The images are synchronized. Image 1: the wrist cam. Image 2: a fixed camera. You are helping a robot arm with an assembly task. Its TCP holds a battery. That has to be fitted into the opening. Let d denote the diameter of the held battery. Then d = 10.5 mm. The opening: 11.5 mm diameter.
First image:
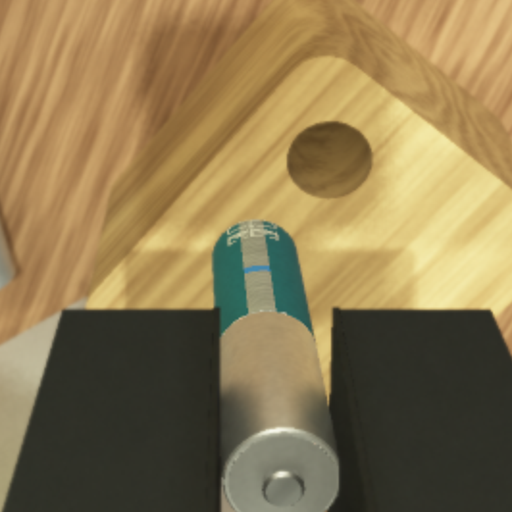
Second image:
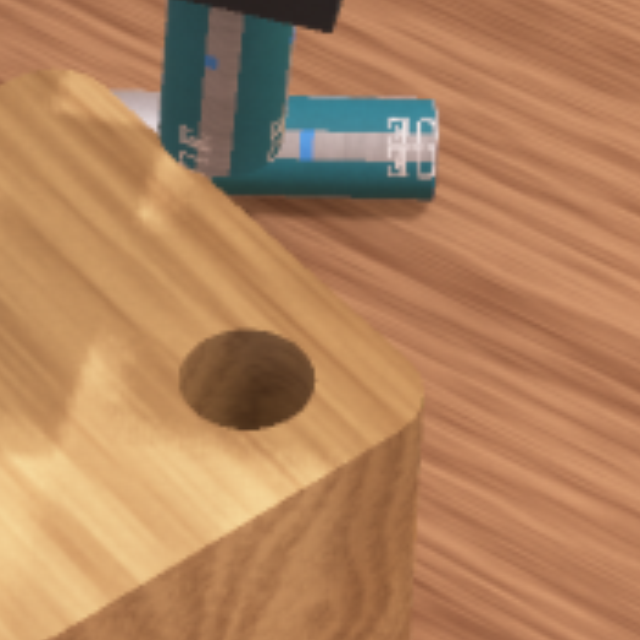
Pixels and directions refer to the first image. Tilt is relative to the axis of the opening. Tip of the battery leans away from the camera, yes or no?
Yes

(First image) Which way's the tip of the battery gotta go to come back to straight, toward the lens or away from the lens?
Toward

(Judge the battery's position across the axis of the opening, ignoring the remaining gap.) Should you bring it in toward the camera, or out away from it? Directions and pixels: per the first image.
In toward the camera

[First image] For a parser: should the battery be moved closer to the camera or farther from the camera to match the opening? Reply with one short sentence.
It should be moved closer to the camera.

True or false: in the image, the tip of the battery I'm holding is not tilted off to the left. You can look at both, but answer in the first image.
False

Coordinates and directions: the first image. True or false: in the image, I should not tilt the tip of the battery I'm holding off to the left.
True

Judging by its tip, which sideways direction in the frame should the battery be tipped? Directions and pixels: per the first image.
Right

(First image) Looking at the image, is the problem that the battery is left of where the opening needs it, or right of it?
It's left of it.

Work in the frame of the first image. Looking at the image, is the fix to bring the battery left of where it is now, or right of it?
The fix is to bring it right.

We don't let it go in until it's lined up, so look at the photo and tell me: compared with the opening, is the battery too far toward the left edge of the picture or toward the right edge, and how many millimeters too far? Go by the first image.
Toward the left edge, 11 mm
